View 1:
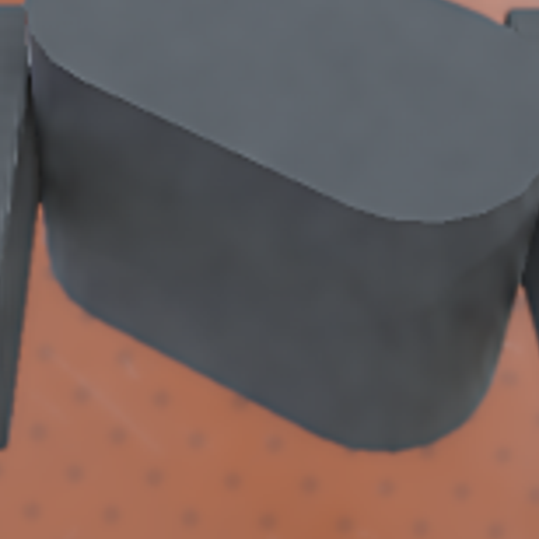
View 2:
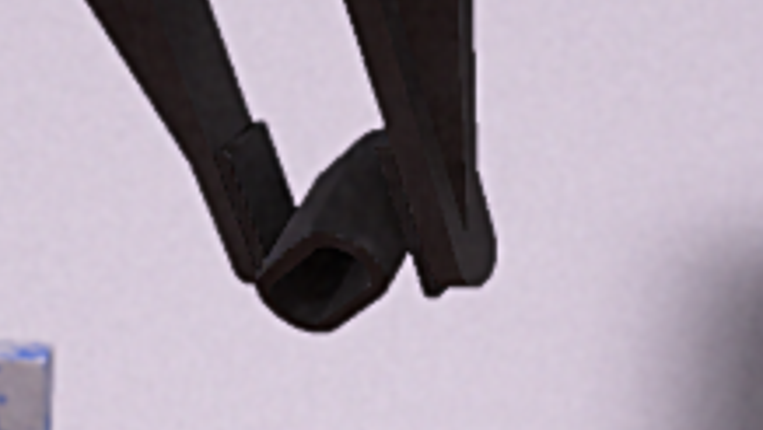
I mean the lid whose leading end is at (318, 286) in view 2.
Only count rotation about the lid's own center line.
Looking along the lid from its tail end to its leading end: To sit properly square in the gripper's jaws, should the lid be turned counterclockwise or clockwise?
counterclockwise
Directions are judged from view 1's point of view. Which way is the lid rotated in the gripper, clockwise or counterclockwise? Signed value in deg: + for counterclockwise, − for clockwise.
-31
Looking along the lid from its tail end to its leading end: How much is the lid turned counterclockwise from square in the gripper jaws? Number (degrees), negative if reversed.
-31
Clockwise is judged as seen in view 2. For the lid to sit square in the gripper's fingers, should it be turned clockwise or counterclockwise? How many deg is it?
31° clockwise
